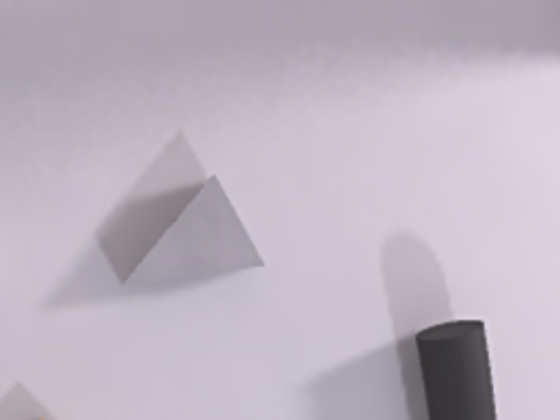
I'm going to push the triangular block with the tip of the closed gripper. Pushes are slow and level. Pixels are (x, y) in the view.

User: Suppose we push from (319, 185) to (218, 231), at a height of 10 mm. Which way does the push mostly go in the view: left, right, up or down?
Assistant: left

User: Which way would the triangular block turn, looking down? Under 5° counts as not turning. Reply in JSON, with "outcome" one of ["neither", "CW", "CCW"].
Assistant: {"outcome": "neither"}
